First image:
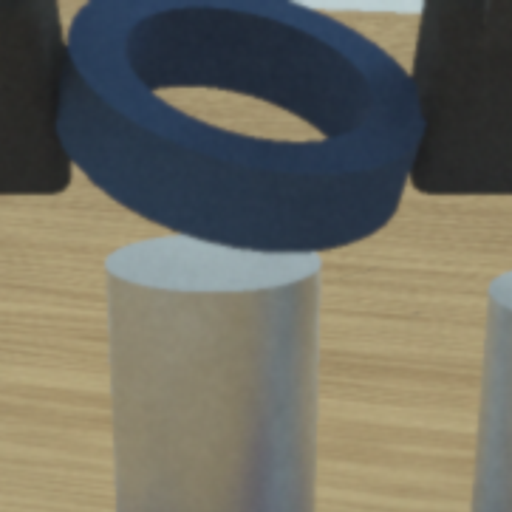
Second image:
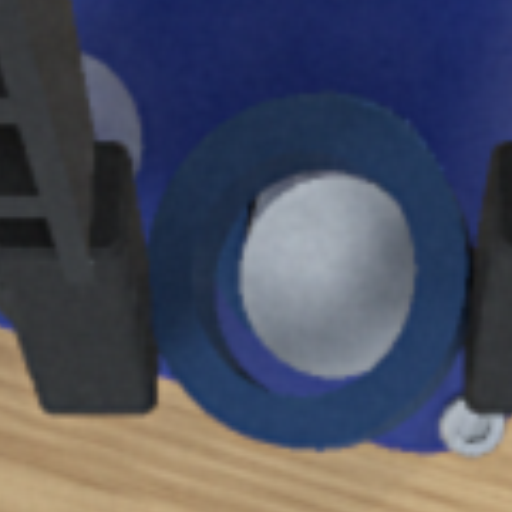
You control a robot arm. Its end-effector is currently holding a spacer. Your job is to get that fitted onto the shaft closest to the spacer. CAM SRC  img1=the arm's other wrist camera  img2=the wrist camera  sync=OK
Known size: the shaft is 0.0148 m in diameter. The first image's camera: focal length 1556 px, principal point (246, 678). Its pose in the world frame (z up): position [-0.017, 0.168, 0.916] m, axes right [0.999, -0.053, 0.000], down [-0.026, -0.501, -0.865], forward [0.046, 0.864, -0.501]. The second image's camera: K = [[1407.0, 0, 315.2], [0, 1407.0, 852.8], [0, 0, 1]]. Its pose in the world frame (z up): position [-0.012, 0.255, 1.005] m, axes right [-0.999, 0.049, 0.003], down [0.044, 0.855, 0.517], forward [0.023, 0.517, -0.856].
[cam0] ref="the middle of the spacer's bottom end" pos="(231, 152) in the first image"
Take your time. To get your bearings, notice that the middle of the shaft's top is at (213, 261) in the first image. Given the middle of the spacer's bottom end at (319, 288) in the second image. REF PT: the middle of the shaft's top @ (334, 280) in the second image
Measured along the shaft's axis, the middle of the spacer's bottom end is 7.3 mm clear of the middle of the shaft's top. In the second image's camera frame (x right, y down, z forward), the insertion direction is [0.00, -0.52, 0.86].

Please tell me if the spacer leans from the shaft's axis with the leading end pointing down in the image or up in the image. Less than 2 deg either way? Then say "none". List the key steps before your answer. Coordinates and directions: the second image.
Leading end at (319, 288)
10 mm back along its center line: (287, 265)
If it were straight, that would be at (319, 314)
The difference has a component of 47.1 px up in the image
At about 15.72 px/mm, that's 47.1 / 15.72 = 3.0 mm
Its rear end leans asin(3.0 / 10) = 17° that way, so its leading end points down in the image
Answer: down
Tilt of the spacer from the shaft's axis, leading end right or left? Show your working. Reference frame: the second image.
Leading end at (319, 288)
10 mm back along its center line: (287, 265)
If it were straight, that would be at (319, 314)
The difference has a component of 32.5 px left
At about 14.79 px/mm, that's 32.5 / 14.79 = 2.2 mm
Its rear end leans asin(2.2 / 10) = 13° that way, so its leading end points right
Answer: right
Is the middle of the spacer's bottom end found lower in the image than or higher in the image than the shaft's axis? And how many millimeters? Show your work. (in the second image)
Leading end at (319, 288), shaft at (334, 280)
Gap along the axis ≈ 7.3 mm
Pushed straight on, it lands at (318, 272)
Its miss has a component of 7.9 px up in the image
Scale that way ≈ 13.59 px/mm
Offset = 7.9 / 13.59 = 0.6 mm
Answer: 0.6 mm higher
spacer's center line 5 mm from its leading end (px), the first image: (248, 81)
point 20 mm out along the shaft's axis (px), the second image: (339, 331)
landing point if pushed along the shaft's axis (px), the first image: (231, 263)
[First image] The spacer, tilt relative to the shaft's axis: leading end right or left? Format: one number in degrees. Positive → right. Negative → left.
-12
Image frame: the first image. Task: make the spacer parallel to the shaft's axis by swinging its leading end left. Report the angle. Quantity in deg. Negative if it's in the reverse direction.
-12
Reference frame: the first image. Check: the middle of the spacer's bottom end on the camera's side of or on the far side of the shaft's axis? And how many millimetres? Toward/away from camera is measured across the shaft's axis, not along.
0.6 mm to the camera's side
